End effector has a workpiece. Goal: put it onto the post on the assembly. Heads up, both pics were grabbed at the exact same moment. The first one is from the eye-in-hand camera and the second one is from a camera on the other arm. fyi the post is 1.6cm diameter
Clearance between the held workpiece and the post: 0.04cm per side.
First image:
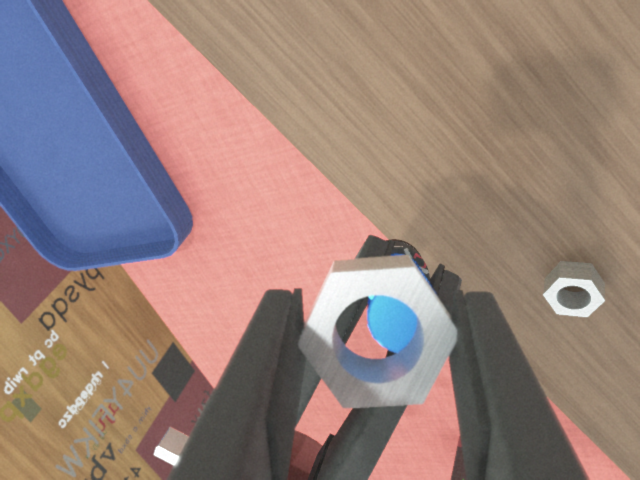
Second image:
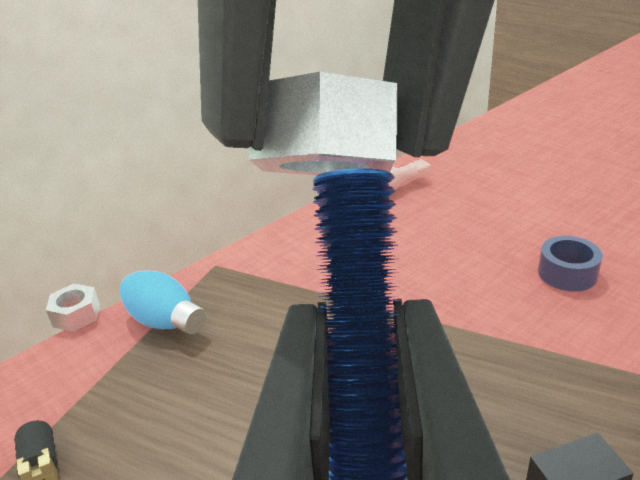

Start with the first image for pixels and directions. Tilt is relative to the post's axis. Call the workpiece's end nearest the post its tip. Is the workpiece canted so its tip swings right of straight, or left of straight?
Left

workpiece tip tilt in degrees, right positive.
-2

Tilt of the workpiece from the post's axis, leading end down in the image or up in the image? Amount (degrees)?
up, 4°

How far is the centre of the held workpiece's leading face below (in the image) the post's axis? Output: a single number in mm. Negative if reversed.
0
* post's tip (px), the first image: [405, 317]
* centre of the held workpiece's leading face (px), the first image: [375, 319]
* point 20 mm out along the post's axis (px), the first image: [410, 339]
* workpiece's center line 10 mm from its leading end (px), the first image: [377, 333]
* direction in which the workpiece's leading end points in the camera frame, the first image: [0.06, -0.15, 0.99]
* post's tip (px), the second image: [353, 175]
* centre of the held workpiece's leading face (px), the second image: [324, 167]
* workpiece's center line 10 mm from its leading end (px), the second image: [324, 113]
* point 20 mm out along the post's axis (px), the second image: [348, 72]
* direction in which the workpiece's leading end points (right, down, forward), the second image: [-0.01, 1.00, -0.01]
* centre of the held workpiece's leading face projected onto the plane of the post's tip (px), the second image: [324, 174]
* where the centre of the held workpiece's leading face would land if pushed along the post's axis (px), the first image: [375, 317]
